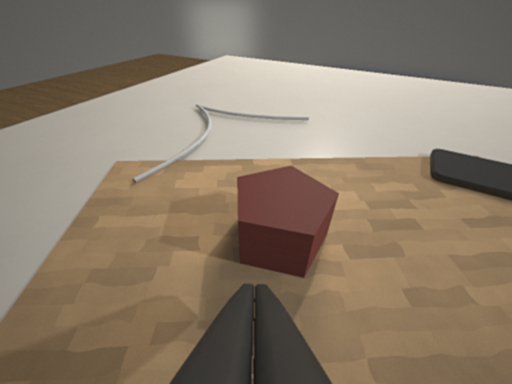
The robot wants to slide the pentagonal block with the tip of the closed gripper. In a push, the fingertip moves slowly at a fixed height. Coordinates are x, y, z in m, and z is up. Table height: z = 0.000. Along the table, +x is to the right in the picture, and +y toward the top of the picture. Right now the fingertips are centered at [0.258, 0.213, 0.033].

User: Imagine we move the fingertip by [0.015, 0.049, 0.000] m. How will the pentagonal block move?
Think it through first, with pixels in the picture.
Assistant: The push goes from [254, 297] to [277, 227].
In the picture, it goes mostly up.
The center of mass is at [281, 217]. Projected to the push's height, it's at [282, 207].
The push's line passes through the center of mass.
Pushing up, through the center of mass, slides it with almost no turn.
Answer: It slides along with almost no turn.
